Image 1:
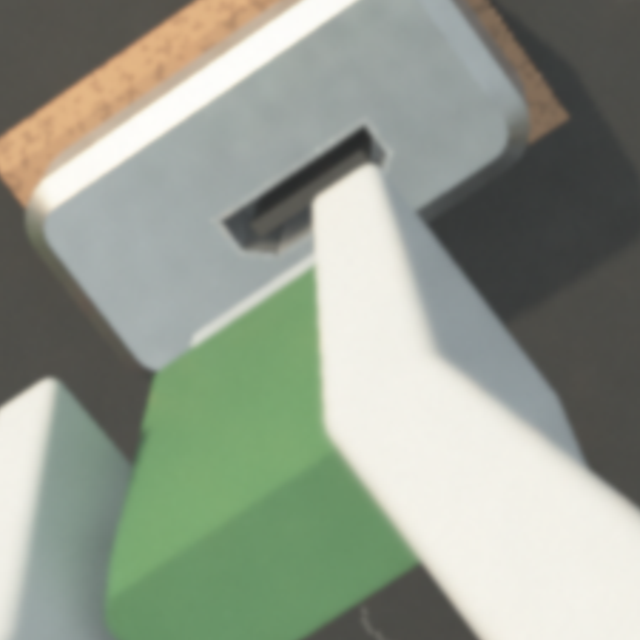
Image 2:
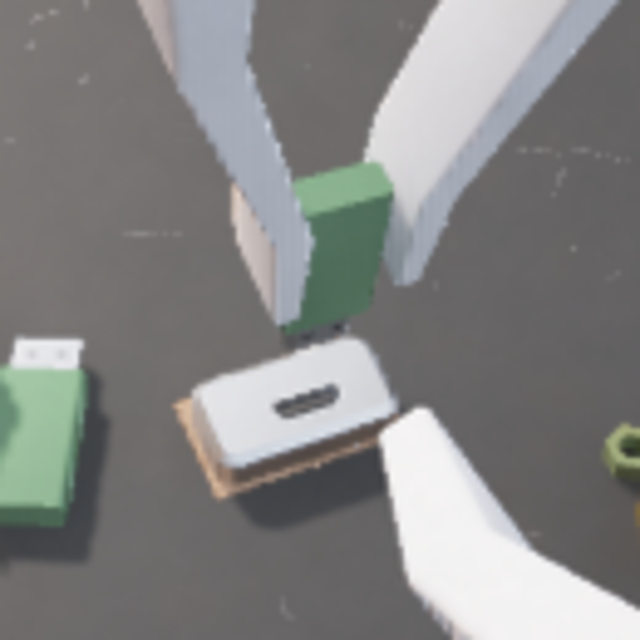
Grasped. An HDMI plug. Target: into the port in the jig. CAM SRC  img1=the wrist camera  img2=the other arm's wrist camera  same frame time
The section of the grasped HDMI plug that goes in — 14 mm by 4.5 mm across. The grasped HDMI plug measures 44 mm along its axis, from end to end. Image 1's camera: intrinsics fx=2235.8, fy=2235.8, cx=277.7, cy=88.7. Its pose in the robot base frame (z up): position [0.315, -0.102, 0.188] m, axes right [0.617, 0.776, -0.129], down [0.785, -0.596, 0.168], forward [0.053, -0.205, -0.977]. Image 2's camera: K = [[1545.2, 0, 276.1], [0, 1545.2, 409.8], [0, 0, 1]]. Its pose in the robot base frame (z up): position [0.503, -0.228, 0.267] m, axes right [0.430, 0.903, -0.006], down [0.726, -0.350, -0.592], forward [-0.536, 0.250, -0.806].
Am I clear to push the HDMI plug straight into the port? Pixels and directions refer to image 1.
Yes. It's lined up and straight, so guide it straight in.
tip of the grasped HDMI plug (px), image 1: (292, 304)
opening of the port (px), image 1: (309, 197)
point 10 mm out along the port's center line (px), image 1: (302, 235)
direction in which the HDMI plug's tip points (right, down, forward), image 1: [0.03, -0.23, 0.97]
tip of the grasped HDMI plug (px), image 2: (315, 335)
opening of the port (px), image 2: (307, 402)
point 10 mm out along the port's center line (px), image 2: (310, 377)
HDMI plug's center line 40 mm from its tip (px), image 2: (338, 201)
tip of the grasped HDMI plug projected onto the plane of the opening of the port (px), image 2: (308, 403)
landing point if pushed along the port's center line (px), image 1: (311, 197)
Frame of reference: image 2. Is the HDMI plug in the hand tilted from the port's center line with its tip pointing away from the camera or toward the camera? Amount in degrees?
toward, 1 degree
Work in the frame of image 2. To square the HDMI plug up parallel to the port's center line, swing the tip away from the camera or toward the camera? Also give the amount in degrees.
away, 1 degree
